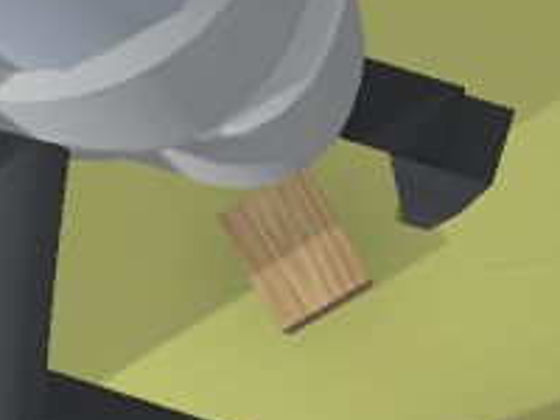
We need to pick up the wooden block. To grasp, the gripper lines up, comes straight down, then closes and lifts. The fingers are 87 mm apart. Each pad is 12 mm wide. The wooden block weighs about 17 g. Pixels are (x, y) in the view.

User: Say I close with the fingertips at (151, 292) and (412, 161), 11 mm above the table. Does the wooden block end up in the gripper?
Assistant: Yes.
